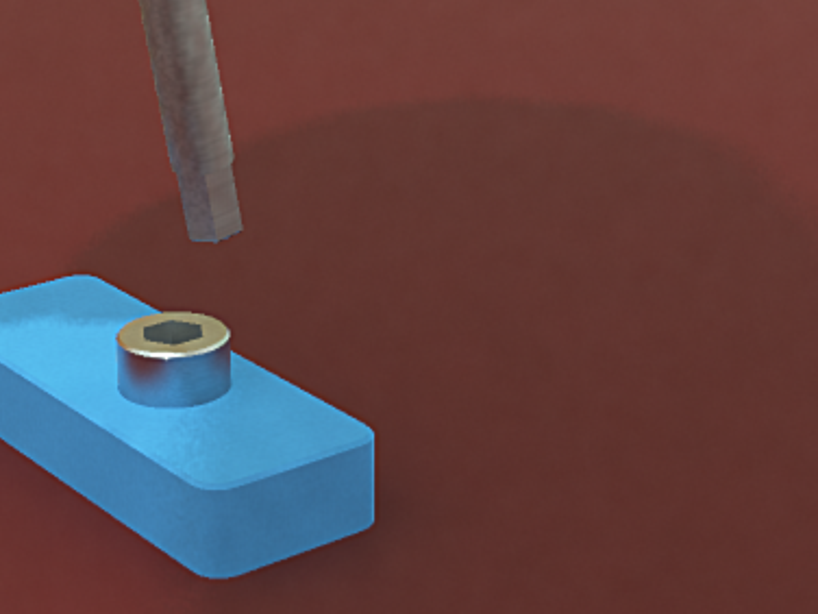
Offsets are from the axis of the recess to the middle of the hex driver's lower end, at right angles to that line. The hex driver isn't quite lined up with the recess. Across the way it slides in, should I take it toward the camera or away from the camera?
toward

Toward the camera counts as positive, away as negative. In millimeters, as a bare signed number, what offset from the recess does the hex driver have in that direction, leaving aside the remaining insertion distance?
-3.7

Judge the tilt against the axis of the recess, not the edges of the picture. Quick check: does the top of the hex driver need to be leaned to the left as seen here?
No.

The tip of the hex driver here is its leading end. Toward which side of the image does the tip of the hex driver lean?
Right

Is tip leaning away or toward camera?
away

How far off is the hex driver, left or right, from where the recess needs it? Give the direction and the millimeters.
6.1 mm right
